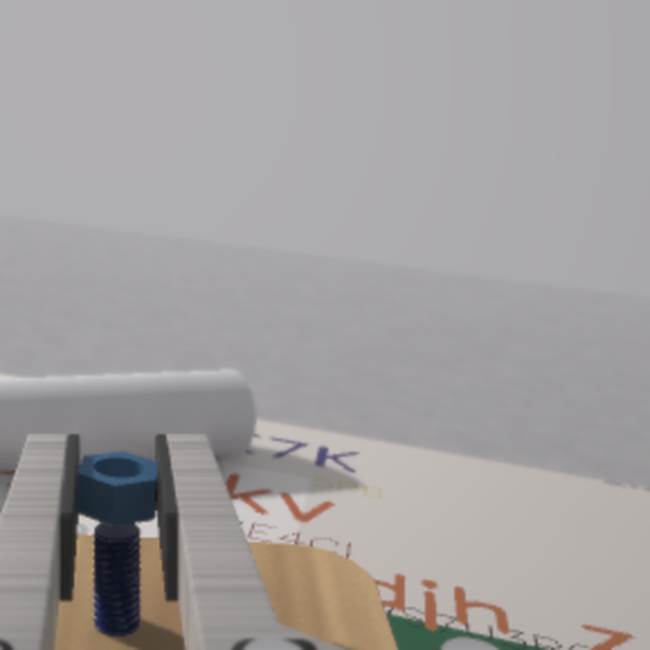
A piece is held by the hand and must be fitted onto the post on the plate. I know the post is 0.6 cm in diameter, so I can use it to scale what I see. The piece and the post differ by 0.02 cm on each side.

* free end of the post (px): [117, 528]
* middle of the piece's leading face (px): [117, 508]
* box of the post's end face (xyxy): [93, 518, 140, 539]
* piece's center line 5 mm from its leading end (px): [118, 468]
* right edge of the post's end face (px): [140, 529]
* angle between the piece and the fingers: 90°
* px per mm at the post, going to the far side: 3.6
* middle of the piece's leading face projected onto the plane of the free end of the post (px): [117, 529]
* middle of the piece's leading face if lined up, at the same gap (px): [117, 507]

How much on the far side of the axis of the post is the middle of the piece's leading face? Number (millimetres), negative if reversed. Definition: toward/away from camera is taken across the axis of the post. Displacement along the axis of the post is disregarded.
-0.1
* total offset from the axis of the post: 0.1 mm
